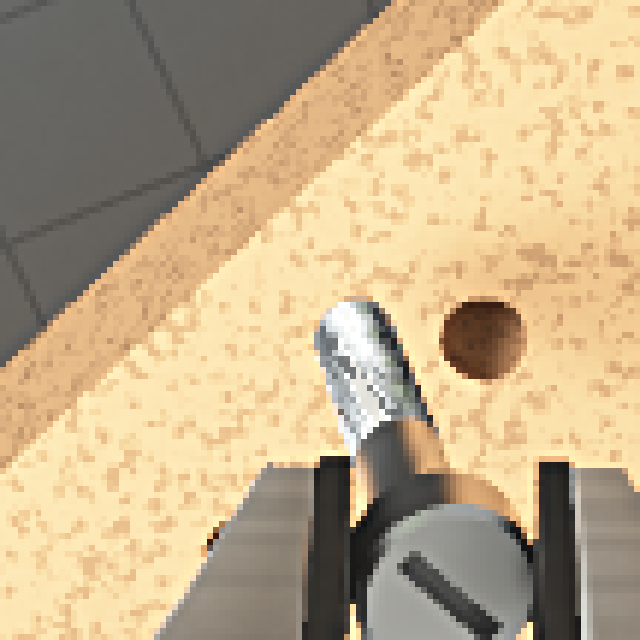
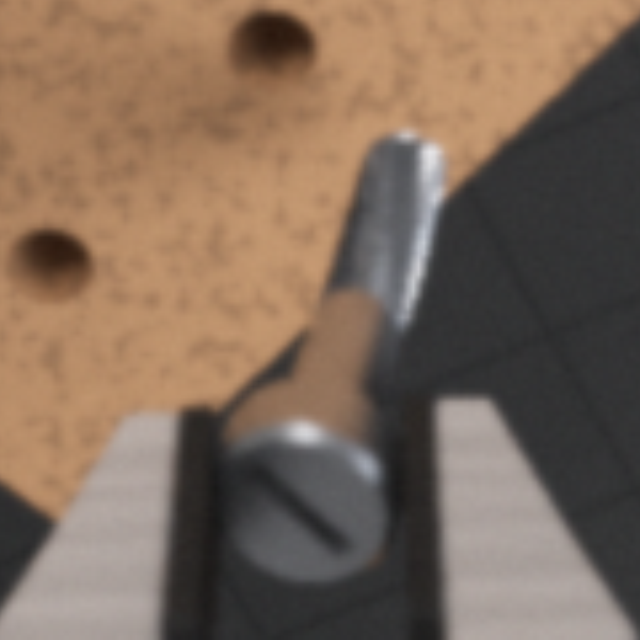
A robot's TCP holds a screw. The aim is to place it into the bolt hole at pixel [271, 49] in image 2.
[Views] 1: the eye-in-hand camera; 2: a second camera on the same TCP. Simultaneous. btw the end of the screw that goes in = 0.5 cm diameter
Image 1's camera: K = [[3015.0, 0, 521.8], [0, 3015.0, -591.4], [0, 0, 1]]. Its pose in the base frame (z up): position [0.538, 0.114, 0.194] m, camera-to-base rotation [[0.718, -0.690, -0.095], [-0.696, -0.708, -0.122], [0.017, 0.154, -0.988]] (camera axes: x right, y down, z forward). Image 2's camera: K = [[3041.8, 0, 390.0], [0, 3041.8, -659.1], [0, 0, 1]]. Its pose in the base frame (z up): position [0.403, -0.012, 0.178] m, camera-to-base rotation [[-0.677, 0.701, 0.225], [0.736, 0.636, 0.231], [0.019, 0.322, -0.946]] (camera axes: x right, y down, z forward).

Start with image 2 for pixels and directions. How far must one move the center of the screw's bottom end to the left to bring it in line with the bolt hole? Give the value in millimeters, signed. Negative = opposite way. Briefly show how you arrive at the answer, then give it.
Tip at (405, 166), bolt hole at (271, 49)
Gap along the axis ≈ 7.2 mm
Pushed straight in, it lands at (402, 96)
Its miss has a component of 131.0 px to the right
Scale that way ≈ 16.65 px/mm
Offset = 131.0 / 16.65 = 7.9 mm
=> +7.9
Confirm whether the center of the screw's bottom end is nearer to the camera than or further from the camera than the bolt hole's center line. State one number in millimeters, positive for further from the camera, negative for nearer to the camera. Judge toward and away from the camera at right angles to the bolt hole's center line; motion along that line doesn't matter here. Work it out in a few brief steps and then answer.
Image 2: tip at (405, 166), bolt hole at (271, 49)
Image 1: tip at (354, 336), bolt hole at (483, 339)
Let g be the gap along the axis, d the offset away from image 2's camera, and s the offset to the right in image 2
s ≈ 7.9 mm
In image 2 it looks 6.4 mm out along the axis: 0.53 g + 0.85 d - 0.03 s = 6.4
In image 1 it looks -0.3 mm out along the axis: 0.44 g - 0.9 d - 0.06 s = -0.3
Solving: g = 7.2 mm, d = 3.3 mm
=> +3.3
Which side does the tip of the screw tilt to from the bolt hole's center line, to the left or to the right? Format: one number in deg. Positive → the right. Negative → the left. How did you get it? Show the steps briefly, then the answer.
Tip at (405, 166)
20 mm back along its center line: (337, 389)
If it were straight, that would be at (414, 389)
The difference has a component of 76.7 px to the left
At about 19.28 px/mm, that's 76.7 / 19.28 = 4.0 mm
Its tail end leans asin(4.0 / 20) = 12° that way, so its tip points to the right
=> +12
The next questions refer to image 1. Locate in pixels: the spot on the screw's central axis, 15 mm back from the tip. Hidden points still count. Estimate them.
(399, 459)
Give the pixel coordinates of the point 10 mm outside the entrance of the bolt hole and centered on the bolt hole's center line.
(484, 418)
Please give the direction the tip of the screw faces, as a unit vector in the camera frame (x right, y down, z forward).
[-0.22, -0.15, 0.96]
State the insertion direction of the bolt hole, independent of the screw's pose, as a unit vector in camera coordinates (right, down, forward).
[-0.02, -0.15, 0.99]
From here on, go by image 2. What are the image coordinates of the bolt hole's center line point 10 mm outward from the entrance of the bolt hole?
(268, 145)
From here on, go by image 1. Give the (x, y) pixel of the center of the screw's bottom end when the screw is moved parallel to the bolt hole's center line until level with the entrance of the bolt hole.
(359, 282)
